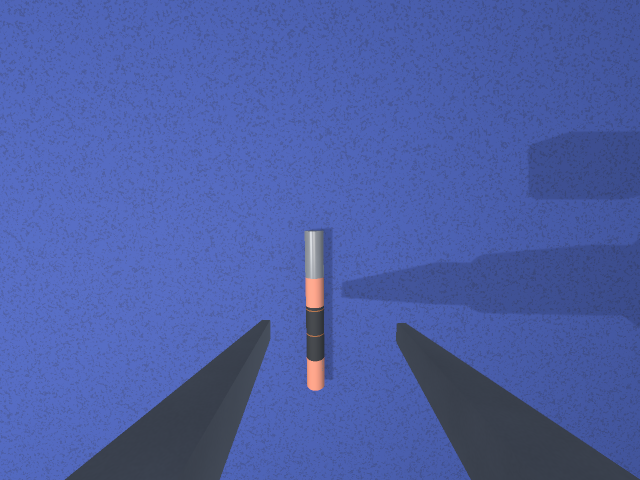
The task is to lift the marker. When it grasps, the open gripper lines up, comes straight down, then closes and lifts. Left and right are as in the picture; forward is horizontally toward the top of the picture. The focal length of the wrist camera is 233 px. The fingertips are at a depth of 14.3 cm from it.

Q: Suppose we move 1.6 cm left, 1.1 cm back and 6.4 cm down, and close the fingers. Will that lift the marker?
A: Yes
